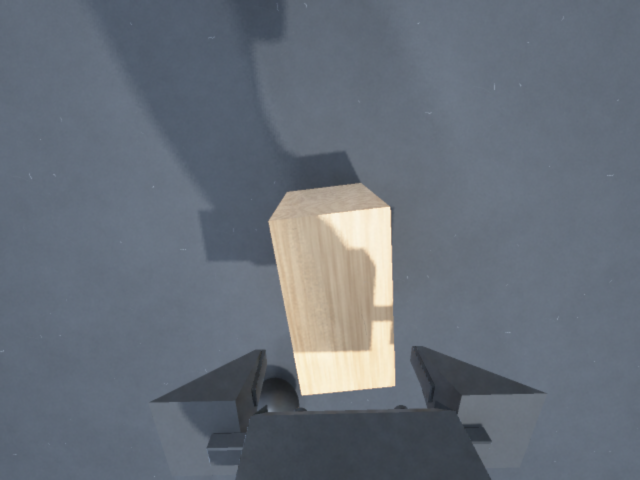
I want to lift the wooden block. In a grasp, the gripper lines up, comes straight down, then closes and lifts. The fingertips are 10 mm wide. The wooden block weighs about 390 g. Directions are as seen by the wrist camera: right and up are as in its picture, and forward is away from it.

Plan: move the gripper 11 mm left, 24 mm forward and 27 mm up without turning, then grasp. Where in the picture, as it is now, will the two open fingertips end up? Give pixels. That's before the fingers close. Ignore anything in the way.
(257, 296) and (380, 294)

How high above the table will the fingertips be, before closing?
74 mm

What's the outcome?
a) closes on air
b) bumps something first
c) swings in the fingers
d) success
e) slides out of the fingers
b
